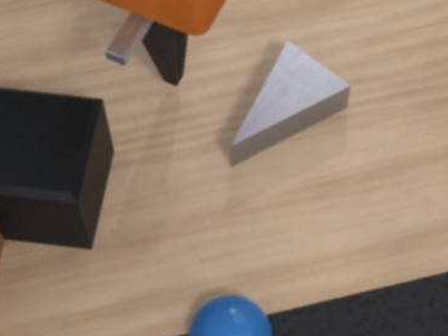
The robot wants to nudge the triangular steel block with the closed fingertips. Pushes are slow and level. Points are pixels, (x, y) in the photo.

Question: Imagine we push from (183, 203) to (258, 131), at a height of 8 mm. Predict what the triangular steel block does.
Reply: It slides along with almost no turn.
